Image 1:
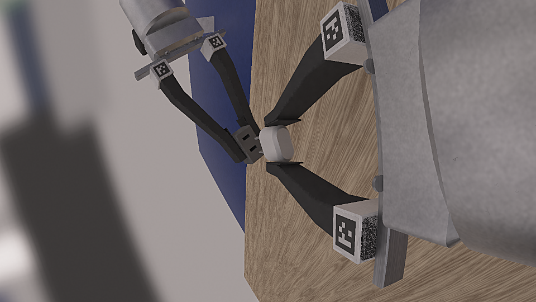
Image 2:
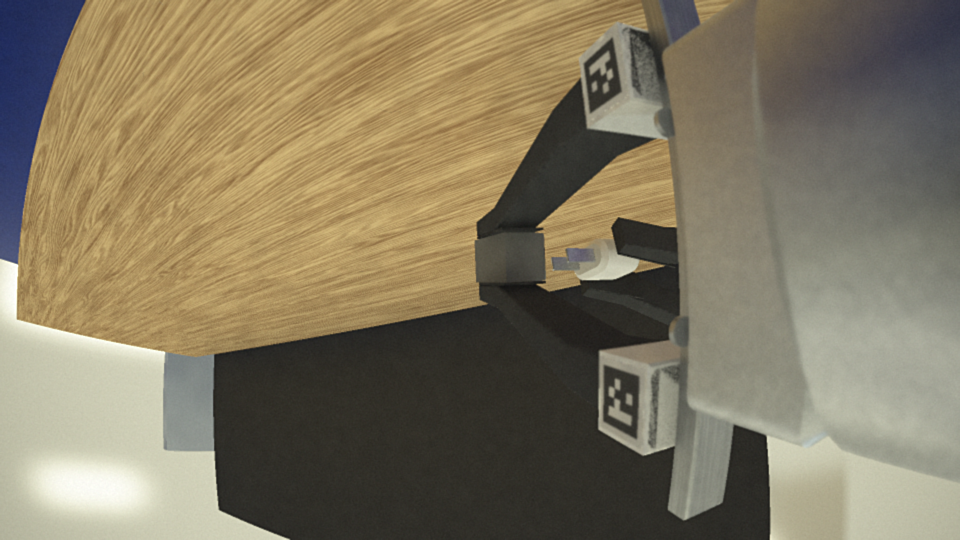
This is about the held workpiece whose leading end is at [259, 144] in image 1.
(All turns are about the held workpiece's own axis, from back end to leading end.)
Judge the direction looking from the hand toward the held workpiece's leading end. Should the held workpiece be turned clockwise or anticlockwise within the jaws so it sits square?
clockwise
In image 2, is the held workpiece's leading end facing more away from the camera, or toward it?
toward
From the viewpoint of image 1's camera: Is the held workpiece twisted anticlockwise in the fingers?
yes
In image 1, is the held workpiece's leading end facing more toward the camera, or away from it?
away
